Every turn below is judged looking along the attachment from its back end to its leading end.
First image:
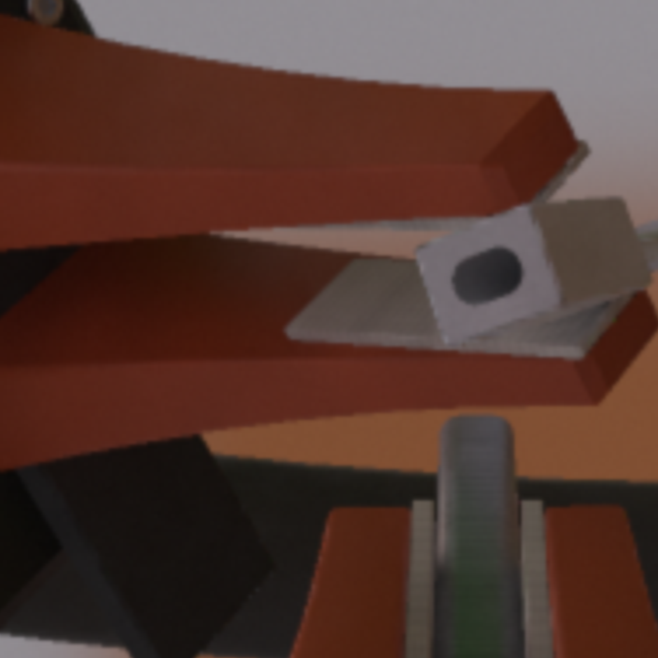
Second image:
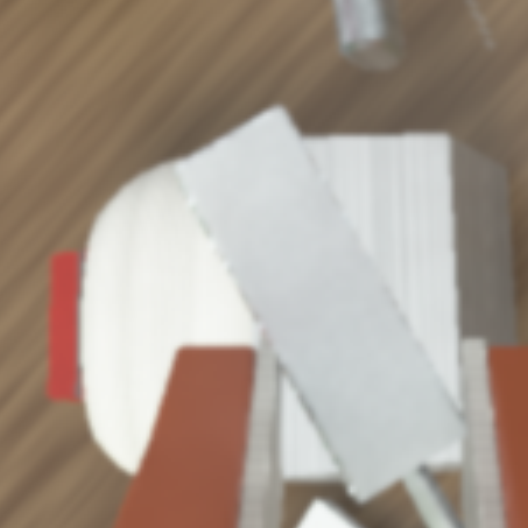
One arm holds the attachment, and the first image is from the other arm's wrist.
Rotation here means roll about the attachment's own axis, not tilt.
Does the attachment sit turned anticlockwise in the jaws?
no
